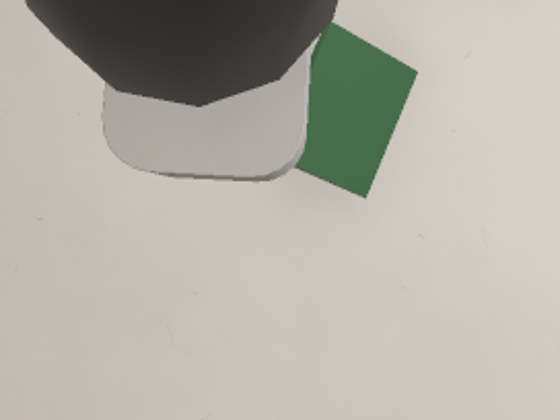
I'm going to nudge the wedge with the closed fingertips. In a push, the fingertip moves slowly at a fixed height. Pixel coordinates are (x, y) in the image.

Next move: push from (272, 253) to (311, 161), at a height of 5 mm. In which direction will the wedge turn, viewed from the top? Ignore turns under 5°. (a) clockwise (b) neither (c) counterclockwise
b

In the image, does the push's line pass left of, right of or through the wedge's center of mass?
Through it

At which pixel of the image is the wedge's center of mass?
(333, 106)
